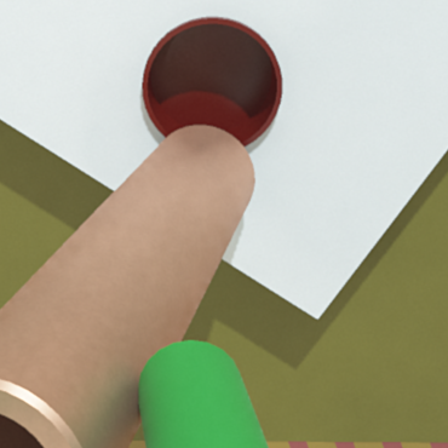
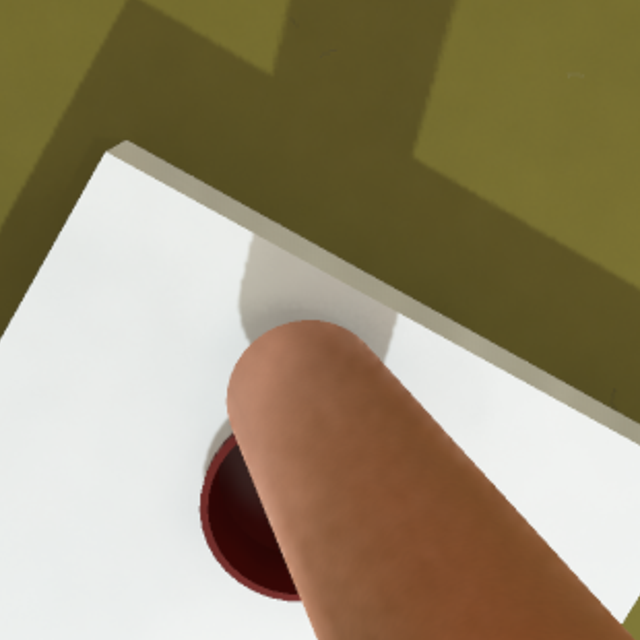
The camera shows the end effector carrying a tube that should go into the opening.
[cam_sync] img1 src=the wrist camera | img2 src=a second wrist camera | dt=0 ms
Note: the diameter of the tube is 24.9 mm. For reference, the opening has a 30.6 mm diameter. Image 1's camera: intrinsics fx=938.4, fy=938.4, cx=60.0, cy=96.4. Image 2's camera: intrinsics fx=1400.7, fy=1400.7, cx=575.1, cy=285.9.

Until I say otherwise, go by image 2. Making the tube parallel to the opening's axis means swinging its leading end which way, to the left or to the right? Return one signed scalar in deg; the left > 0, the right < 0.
-11

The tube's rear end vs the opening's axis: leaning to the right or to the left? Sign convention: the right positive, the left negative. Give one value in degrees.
+11

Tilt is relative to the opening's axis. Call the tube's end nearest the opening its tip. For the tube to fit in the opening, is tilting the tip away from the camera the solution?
No

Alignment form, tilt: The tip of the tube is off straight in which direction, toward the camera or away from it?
The tip is off straight by 2° away from the camera.

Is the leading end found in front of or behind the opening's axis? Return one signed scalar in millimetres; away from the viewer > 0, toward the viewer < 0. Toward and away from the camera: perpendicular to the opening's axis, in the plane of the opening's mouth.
-20

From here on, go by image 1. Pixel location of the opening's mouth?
(211, 87)

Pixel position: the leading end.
(202, 176)

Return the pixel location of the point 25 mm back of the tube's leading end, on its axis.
(179, 208)

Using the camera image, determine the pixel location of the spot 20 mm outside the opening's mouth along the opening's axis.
(212, 105)

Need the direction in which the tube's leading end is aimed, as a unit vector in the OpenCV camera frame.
[0.33, -0.20, 0.92]

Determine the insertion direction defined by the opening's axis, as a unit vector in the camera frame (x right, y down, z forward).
[0.14, -0.20, 0.97]

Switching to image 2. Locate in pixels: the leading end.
(306, 396)

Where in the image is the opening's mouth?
(302, 507)

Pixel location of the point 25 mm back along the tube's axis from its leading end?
(334, 441)

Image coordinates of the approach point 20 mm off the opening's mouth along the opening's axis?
(297, 554)

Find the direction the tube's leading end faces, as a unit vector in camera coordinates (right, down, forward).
[-0.34, -0.18, 0.92]

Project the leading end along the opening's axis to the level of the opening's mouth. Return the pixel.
(308, 387)

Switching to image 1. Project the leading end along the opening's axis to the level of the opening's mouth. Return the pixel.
(202, 169)

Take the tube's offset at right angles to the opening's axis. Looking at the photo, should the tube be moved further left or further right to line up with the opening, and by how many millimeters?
Further right, 2 mm

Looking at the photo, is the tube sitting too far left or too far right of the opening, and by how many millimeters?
Too far left, 2 mm
